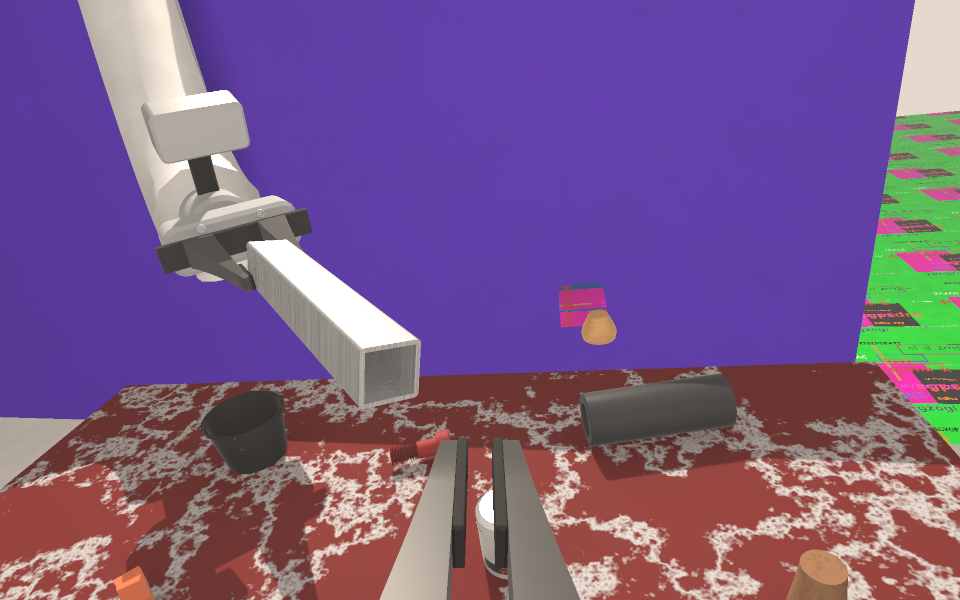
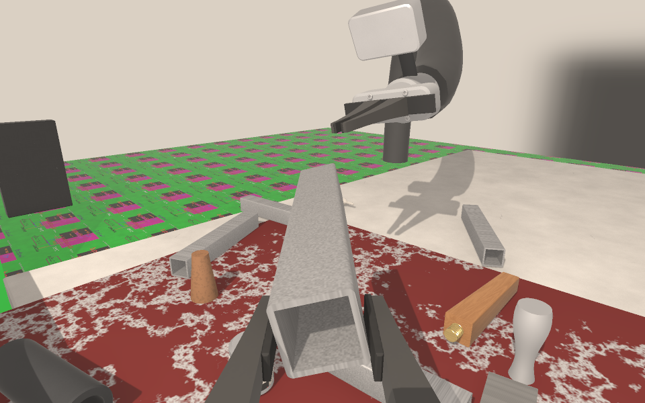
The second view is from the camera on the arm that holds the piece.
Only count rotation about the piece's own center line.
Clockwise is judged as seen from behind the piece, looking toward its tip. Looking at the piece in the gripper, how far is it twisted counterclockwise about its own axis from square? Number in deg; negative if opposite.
+13

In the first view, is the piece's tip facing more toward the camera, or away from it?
Toward

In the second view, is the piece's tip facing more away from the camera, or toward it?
Away

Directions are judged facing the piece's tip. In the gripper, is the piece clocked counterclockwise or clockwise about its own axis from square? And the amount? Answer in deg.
Clockwise, 13 deg

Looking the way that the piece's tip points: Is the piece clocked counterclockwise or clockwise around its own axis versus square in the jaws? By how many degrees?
Counterclockwise, 13 deg

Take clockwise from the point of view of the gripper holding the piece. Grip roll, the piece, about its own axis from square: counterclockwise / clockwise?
Counterclockwise
